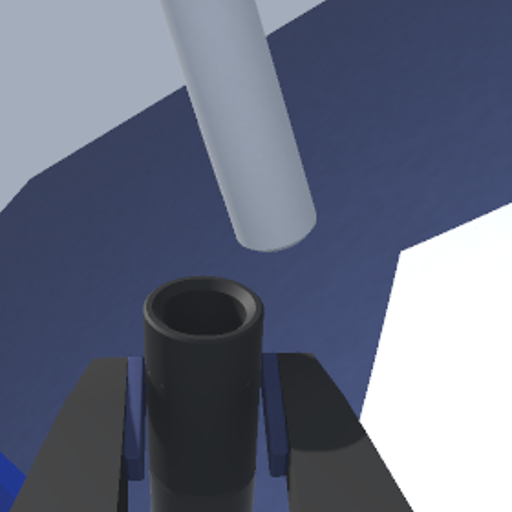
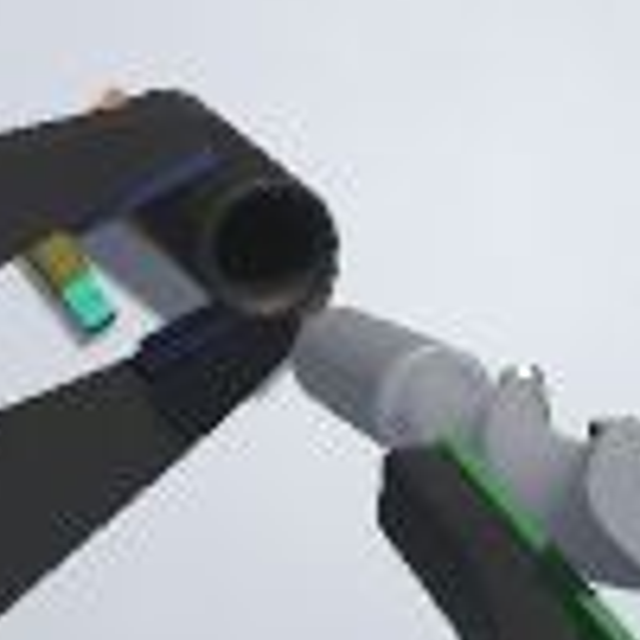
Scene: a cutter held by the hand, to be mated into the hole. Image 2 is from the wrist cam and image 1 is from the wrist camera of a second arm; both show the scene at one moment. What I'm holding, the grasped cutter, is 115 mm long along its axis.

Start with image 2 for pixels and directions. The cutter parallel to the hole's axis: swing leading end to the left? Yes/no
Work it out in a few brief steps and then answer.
Leading end at [339, 356]
50 mm back along its center line: [434, 406]
If it were straight, that would be at [520, 539]
The difference has a component of 91.1 px to the left
At about 10.18 px/mm, that's 91.1 / 10.18 = 8.9 mm
Its tail end leans asin(8.9 / 50) = 10° that way, so its leading end points to the right
Answer: Yes
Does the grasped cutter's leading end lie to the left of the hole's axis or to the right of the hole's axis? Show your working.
Leading end at [339, 356], hole at [268, 251]
Gap along the axis ≈ 11.9 mm
Pushed straight in, it lands at [305, 322]
Its miss has a component of 41.3 px to the right
Scale that way ≈ 8.32 px/mm
Offset = 41.3 / 8.32 = 5.0 mm
Answer: Right
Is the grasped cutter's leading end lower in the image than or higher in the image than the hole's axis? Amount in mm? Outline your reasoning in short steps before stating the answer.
Leading end at [339, 356], hole at [268, 251]
Gap along the axis ≈ 11.9 mm
Pushed straight in, it lands at [305, 322]
Its miss has a component of 72.1 px toward the bottom of the picture
Scale that way ≈ 8.47 px/mm
Offset = 72.1 / 8.47 = 8.5 mm
Answer: Lower, 8.5 mm
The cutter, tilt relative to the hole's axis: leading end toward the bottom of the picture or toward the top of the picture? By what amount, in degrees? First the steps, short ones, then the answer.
Leading end at [339, 356]
50 mm back along its center line: [434, 406]
If it were straight, that would be at [520, 539]
The difference has a component of 129.4 px toward the top of the picture
At about 10.48 px/mm, that's 129.4 / 10.48 = 12.3 mm
Its tail end leans asin(12.3 / 50) = 14° that way, so its leading end points toward the bottom of the picture
Answer: Down, 14 degrees
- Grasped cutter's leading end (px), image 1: [278, 232]
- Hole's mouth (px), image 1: [203, 305]
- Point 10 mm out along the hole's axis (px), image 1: [204, 244]
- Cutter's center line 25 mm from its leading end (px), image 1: [226, 64]
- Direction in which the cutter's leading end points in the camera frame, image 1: [0.27, 0.90, 0.33]
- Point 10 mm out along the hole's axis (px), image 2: [297, 278]
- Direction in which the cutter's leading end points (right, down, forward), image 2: [0.08, -0.04, 1.00]
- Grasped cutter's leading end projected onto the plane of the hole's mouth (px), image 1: [274, 305]
